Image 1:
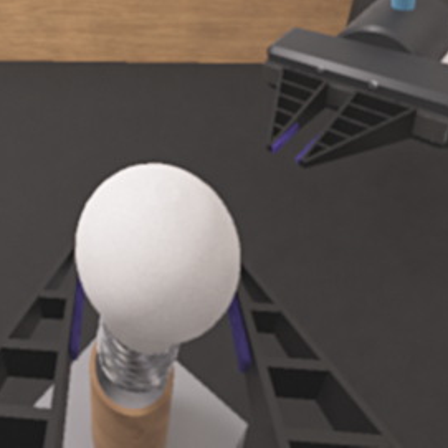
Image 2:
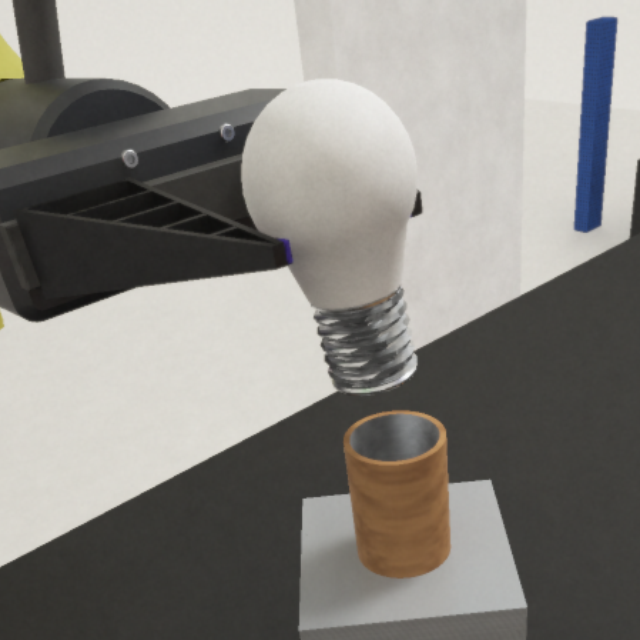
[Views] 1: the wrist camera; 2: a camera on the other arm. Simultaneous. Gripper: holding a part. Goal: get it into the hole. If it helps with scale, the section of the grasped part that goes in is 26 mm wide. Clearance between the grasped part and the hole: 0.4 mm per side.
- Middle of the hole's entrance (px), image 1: (131, 364)
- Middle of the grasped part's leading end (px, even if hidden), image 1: (134, 349)
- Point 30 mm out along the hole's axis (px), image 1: (133, 310)
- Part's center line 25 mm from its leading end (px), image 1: (143, 307)
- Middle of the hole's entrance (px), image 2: (394, 436)
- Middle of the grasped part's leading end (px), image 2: (374, 375)
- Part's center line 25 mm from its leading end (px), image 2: (355, 291)
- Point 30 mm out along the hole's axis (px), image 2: (386, 342)
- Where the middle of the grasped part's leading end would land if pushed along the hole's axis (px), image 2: (380, 431)
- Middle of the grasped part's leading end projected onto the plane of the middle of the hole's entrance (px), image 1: (133, 382)
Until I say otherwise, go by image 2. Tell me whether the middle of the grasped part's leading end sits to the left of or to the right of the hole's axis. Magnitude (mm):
4 mm left
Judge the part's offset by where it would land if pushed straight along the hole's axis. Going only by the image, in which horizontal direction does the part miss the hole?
Leftward
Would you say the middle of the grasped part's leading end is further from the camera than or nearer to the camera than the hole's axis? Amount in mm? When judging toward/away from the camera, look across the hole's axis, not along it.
4 mm further
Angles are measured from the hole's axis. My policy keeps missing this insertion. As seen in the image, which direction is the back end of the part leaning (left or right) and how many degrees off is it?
Left, 7 degrees
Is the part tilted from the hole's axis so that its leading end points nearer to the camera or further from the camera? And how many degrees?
1 degree nearer
